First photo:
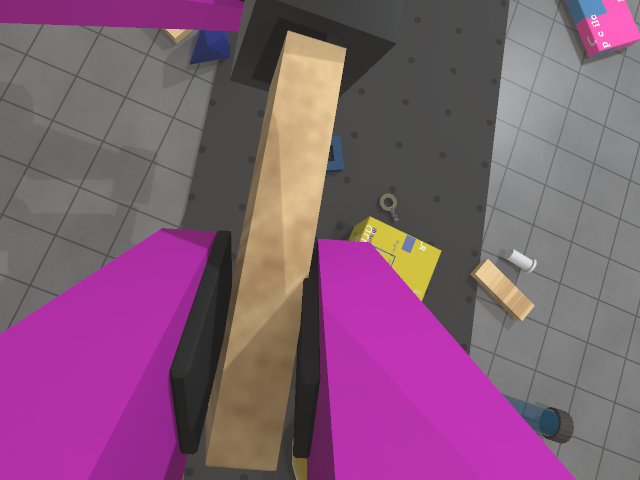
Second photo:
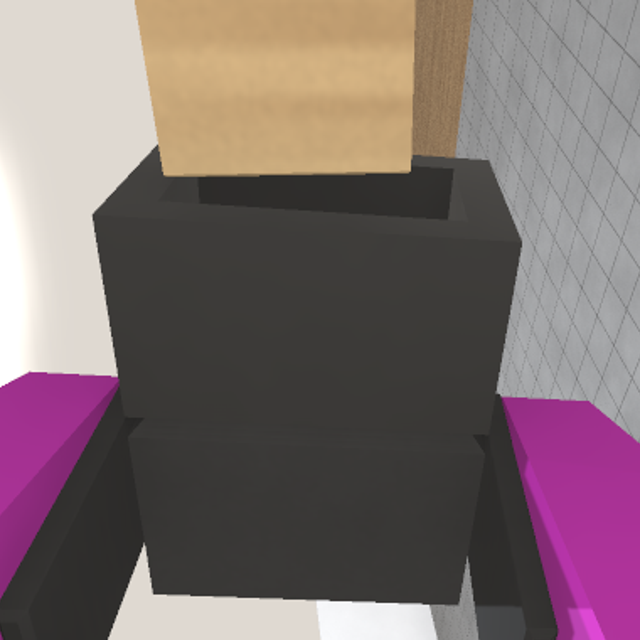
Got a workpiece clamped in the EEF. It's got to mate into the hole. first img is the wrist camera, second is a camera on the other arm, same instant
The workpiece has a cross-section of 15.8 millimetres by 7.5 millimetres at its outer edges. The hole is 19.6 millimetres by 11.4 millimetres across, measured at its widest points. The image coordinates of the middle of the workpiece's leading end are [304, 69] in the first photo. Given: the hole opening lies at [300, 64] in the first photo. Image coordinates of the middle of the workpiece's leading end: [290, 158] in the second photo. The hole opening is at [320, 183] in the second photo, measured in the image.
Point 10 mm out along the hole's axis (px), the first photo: [289, 131]
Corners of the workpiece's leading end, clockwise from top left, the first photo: [287, 29], [346, 47], [316, 99], [269, 86]
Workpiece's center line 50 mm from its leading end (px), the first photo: [236, 441]
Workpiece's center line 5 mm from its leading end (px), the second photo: [285, 80]
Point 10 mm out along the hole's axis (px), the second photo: [323, 23]
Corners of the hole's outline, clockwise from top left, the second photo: [195, 150], [453, 168], [467, 221], [157, 200]
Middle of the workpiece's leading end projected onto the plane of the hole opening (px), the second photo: [290, 180]
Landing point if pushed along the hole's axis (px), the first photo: [305, 58]
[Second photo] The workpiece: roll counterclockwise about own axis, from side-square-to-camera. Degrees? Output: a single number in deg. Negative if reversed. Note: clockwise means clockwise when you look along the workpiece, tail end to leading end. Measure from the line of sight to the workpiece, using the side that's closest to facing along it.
-2
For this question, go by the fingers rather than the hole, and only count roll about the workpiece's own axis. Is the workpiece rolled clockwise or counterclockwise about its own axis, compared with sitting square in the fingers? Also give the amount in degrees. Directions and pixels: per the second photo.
Clockwise, 10°
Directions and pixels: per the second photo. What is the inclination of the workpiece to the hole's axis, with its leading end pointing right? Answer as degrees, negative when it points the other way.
3
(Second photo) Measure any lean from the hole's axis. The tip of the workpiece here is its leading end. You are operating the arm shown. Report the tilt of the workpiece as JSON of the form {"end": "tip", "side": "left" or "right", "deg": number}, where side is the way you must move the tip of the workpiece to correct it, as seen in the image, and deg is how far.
{"end": "tip", "side": "left", "deg": 3}
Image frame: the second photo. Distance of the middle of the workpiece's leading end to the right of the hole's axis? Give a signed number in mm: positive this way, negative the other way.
-2
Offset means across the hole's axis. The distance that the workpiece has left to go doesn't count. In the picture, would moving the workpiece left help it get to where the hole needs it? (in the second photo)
No
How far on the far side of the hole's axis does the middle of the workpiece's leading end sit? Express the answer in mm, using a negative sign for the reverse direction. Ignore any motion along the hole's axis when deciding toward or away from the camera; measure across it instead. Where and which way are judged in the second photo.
0
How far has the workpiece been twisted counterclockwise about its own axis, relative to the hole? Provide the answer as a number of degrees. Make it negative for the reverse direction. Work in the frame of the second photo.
5
